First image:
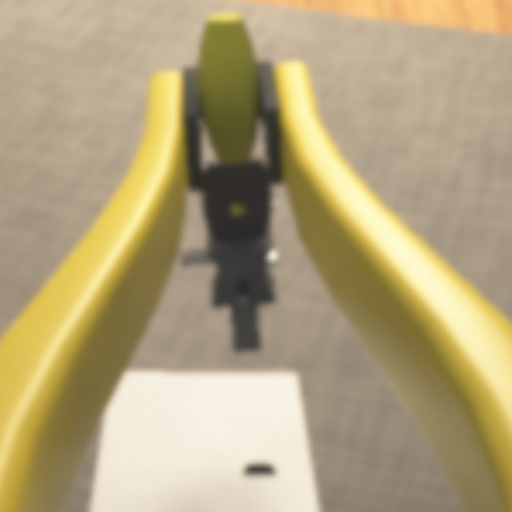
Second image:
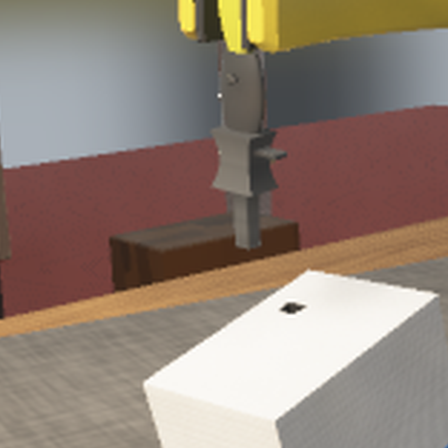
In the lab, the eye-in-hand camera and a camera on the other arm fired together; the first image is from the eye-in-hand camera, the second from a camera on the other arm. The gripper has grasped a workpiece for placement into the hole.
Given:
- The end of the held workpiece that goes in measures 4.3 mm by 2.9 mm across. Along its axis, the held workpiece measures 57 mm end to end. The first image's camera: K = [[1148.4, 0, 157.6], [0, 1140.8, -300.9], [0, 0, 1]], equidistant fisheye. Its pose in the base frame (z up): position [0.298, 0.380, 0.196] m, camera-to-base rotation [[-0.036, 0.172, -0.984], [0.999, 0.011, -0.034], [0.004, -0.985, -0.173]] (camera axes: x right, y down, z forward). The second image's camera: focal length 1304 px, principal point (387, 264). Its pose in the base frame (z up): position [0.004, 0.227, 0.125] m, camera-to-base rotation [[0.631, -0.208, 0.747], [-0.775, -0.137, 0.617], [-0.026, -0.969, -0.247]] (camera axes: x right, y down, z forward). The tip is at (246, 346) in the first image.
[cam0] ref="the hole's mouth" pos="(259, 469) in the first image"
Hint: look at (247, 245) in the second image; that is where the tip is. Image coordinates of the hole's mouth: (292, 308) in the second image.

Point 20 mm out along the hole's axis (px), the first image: (265, 362)
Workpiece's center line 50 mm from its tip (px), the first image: (227, 63)
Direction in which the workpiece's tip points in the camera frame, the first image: [0.08, 0.99, 0.11]
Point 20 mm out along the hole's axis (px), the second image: (269, 212)
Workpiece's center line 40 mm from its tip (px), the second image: (240, 20)
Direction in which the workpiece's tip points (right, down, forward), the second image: [-0.01, 0.94, 0.34]
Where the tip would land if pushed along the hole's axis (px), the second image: (269, 332)
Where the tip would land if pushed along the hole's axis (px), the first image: (242, 439)
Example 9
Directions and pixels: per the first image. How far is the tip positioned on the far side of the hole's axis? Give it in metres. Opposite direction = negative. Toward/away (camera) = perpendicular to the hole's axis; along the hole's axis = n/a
0.0088
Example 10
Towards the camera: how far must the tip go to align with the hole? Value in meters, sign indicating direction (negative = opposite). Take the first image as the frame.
0.0088
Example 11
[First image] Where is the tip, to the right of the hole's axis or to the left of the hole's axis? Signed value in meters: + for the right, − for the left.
-0.0029
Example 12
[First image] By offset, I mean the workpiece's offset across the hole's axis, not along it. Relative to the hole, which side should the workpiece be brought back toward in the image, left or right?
Right
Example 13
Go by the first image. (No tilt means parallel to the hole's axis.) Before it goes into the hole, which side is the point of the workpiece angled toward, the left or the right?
It's angled toward the right.
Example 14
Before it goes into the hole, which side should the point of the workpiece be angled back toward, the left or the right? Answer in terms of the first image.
It should be angled back toward the left.
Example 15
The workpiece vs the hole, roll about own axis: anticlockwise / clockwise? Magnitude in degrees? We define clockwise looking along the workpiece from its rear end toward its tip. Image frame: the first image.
Unclear from this view: probably between 7° clockwise and 29° anticlockwise. I'd look again from closer, or from another side.
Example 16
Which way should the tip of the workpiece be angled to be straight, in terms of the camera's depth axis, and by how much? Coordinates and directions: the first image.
Toward the camera, 11°
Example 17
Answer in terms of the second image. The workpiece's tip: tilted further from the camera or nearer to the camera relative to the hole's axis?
Nearer
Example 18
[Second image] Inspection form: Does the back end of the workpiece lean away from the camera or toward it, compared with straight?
The back end leans 3° away from the camera.
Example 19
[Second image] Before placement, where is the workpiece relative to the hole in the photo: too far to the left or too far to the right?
It's too far to the left.
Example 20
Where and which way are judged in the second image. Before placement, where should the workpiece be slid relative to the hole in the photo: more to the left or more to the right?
It should be slid more to the right.
